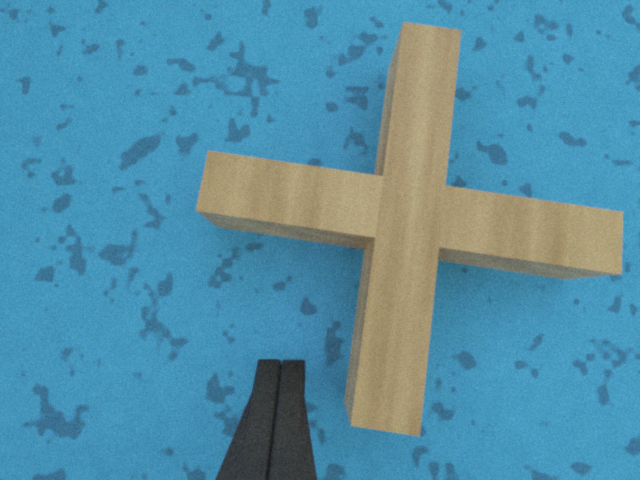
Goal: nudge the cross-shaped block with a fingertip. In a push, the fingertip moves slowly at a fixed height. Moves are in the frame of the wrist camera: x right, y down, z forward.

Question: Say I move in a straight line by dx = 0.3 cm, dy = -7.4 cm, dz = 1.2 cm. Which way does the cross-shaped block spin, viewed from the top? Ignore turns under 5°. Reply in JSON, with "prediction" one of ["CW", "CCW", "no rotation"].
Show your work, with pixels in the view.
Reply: The push goes from (282, 366) to (295, 138).
In the view, it goes mostly up.
The center of mass is at (401, 220).
The push's line passes left of the center of mass.
Pushing up, left of the center of mass, turns it clockwise.
Answer: {"prediction": "CW"}

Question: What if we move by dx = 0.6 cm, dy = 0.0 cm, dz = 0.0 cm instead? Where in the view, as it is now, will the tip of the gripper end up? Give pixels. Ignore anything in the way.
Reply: (301, 366)
